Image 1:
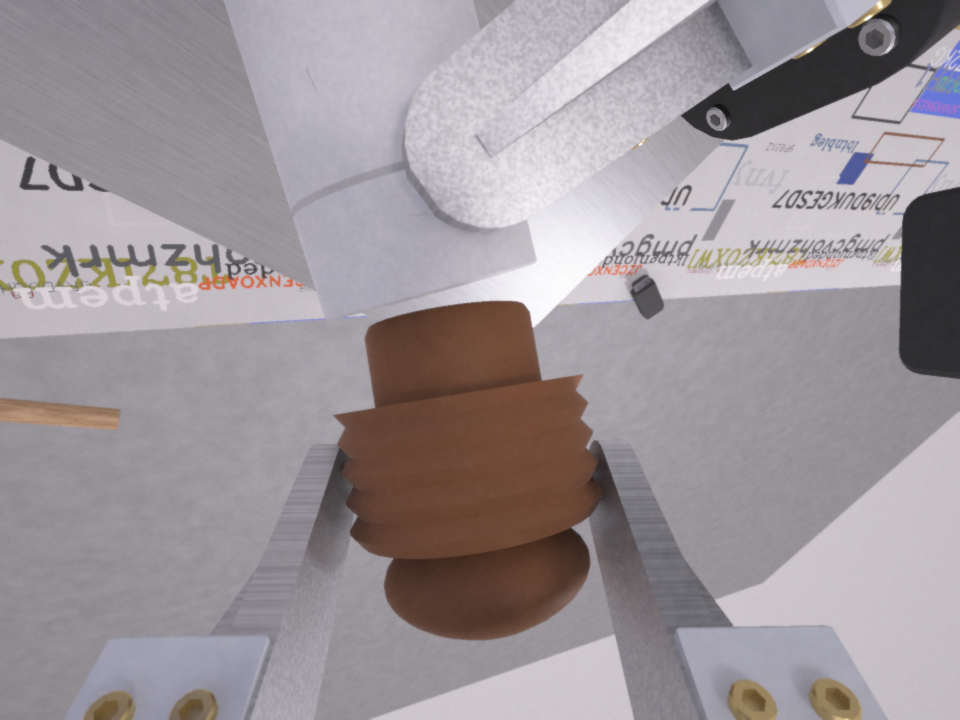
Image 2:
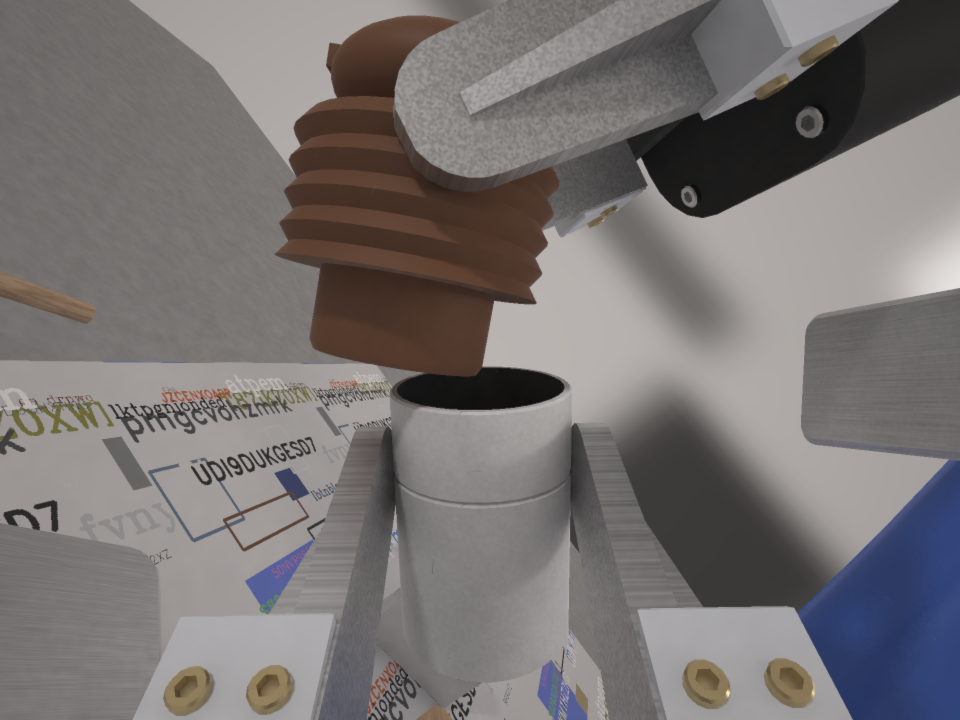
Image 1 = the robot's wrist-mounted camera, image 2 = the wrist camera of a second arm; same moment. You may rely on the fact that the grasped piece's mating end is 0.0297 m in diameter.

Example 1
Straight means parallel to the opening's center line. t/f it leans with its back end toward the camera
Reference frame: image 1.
true
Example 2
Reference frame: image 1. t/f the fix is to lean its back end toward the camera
false
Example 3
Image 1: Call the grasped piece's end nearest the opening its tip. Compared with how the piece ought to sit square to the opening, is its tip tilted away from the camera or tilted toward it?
Away from the camera
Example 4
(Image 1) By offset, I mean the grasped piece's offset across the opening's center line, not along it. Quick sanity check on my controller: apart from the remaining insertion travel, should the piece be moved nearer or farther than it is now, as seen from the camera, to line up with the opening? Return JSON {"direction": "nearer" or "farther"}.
{"direction": "nearer"}
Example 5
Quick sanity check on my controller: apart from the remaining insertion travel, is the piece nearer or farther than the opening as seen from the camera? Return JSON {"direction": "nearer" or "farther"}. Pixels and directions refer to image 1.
{"direction": "farther"}
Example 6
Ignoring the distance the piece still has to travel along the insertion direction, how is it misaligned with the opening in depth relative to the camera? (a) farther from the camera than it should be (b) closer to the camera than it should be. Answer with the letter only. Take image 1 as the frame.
a
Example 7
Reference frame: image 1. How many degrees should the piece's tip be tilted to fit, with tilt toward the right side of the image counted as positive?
-6°
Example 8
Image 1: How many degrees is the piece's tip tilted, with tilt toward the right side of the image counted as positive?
6°
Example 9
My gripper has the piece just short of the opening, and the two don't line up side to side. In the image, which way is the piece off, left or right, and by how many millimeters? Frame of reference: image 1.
Right, 1.1 mm
